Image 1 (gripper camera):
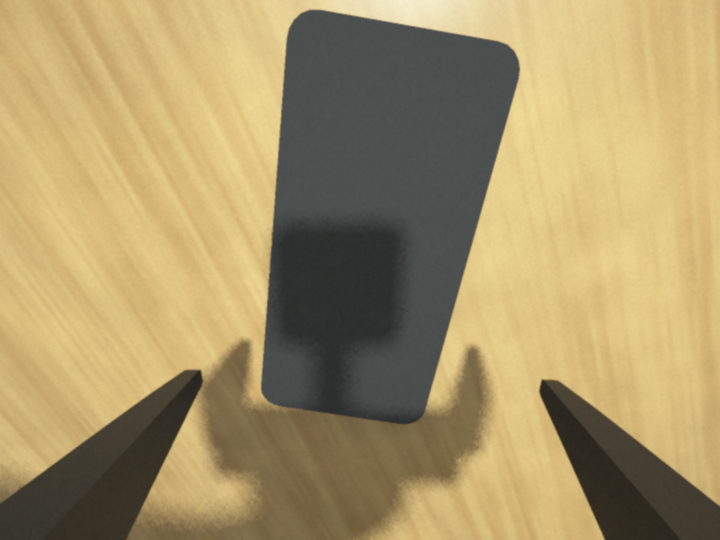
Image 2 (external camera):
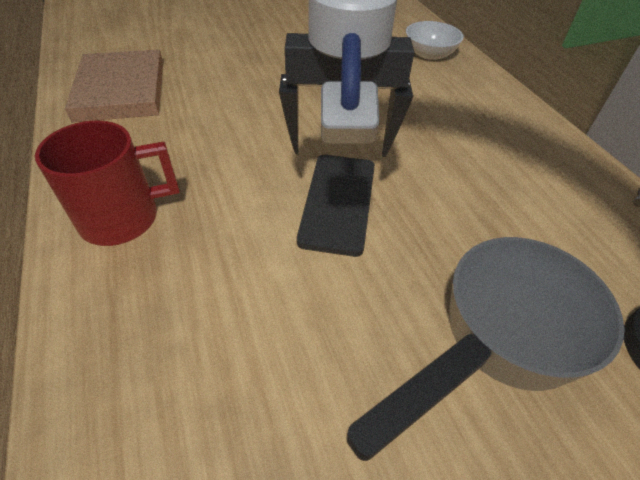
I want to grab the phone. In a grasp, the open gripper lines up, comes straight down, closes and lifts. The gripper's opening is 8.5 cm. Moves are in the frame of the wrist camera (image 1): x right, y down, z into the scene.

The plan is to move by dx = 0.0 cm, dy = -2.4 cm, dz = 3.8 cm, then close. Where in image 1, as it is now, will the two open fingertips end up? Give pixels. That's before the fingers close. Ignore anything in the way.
(246, 279) and (490, 284)

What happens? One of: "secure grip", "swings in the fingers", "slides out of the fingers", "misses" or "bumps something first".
misses
